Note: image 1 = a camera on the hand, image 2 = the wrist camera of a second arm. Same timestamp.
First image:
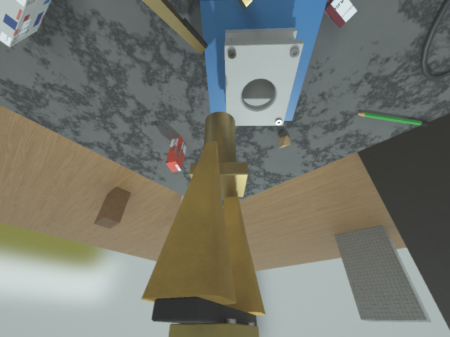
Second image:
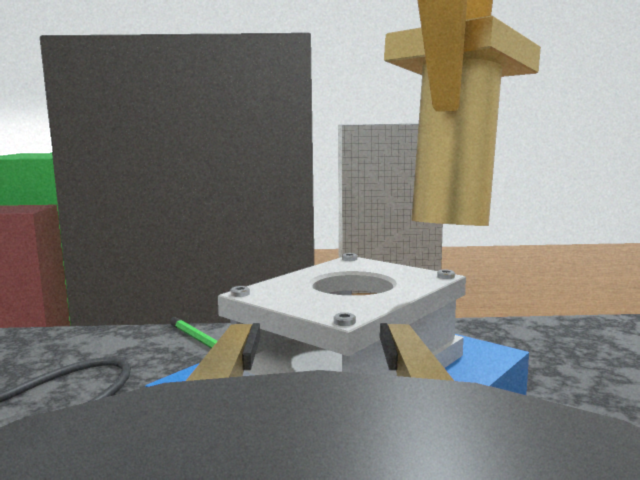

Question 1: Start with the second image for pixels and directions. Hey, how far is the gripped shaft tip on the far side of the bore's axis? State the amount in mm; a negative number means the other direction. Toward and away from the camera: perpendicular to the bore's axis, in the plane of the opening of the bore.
-9.6
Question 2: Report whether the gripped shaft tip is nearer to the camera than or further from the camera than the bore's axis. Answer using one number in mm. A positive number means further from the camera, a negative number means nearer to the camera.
-9.6
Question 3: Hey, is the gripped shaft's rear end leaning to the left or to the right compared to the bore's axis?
right
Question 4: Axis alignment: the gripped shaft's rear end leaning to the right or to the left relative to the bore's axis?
right
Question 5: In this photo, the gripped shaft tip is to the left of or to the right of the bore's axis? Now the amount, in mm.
right, 33.4 mm
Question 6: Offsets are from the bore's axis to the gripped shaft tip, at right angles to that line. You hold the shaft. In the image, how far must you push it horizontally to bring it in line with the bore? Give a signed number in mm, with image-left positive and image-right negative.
+33.4 mm
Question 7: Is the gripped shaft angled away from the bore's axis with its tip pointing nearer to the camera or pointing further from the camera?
nearer
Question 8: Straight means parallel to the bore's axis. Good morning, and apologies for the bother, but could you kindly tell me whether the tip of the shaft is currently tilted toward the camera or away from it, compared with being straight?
Toward
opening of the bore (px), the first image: [258, 95]
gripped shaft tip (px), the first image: [219, 122]
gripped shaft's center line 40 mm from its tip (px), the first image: [219, 162]
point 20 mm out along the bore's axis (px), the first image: [260, 109]
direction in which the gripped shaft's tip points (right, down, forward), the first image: [0.00, -0.87, 0.49]
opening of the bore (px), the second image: [352, 282]
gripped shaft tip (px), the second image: [449, 223]
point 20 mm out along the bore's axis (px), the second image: [352, 229]
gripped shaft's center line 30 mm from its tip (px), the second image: [456, 132]
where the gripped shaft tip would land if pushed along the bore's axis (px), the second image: [447, 292]
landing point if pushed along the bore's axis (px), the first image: [221, 105]
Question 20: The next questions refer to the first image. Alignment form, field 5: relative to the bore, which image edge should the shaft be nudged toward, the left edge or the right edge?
Right edge
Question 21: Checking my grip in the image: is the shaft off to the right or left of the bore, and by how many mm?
Left, 33.9 mm
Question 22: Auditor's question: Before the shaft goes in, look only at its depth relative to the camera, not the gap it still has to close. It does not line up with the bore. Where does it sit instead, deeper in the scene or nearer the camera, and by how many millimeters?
Deeper in the scene, 7.6 mm
